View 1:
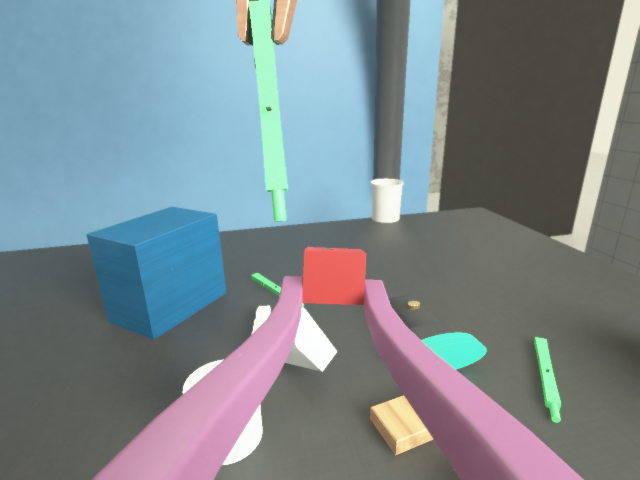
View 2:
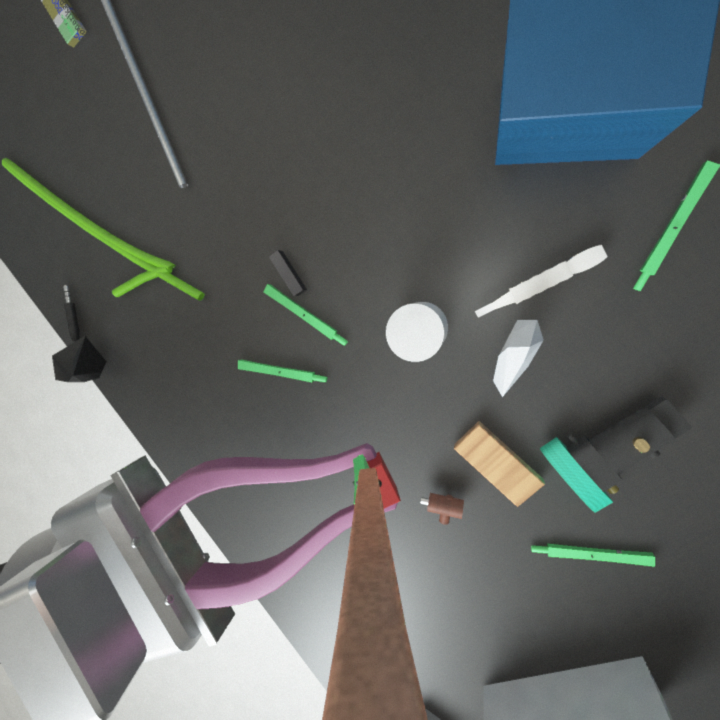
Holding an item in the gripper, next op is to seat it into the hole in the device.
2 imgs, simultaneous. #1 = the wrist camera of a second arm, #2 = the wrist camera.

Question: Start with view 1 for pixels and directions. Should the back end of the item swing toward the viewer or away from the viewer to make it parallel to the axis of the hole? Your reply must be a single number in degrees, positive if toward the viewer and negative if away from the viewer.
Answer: +4

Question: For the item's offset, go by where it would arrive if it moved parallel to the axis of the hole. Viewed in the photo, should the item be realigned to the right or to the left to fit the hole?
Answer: Right

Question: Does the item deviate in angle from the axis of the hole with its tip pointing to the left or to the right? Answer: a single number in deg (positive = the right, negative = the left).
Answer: +8

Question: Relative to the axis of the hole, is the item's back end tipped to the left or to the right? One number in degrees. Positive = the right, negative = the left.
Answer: -8
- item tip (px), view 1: (280, 221)
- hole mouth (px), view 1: (327, 249)
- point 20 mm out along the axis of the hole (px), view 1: (330, 184)
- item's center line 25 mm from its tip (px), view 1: (272, 140)
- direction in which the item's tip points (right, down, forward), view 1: [0.09, 1.00, 0.00]
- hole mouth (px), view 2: (377, 483)
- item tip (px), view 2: (360, 459)
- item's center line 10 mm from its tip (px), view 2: (361, 464)
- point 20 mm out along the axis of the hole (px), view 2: (380, 504)
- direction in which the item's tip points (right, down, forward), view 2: [-0.02, 0.05, 1.00]
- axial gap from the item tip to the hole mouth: 8.1 mm
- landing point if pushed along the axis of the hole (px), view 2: (360, 453)
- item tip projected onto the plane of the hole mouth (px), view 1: (279, 247)
